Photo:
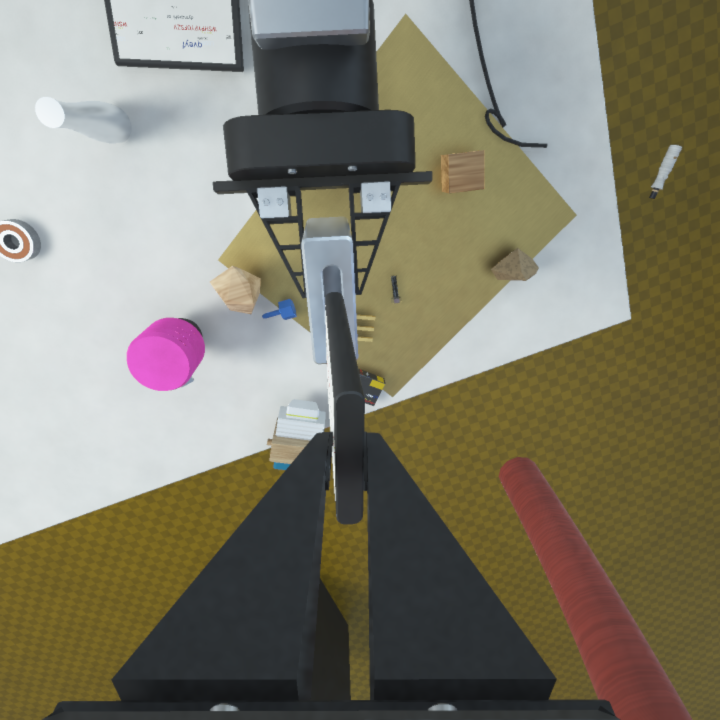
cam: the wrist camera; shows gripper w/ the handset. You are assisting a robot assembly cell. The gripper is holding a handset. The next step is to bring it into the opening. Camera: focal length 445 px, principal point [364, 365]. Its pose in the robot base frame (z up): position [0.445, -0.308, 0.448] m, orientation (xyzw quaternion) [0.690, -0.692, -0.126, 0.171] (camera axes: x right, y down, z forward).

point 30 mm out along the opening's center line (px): [335, 334]
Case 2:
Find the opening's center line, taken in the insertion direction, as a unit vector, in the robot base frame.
[0.07, 0.01, -1.00]
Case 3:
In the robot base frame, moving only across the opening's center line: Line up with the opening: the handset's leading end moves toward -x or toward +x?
+x
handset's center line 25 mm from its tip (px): [337, 362]
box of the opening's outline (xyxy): [322, 266, 345, 355]
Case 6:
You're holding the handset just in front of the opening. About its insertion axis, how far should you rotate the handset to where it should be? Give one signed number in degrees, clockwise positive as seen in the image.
-3°
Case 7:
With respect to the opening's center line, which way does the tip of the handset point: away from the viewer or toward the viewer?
away
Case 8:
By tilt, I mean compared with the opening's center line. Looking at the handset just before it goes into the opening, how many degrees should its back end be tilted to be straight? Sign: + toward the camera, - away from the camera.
-2°
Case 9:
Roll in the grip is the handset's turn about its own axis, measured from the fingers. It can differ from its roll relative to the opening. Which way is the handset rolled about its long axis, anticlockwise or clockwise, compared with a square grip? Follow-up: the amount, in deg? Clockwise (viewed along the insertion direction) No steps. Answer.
0°
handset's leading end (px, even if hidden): [335, 341]
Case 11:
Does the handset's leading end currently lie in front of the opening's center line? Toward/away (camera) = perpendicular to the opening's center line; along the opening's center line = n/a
no
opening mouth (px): [334, 313]
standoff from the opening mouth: 28.5 mm
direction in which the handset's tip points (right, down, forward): [-0.11, -0.44, 0.89]
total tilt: 3°
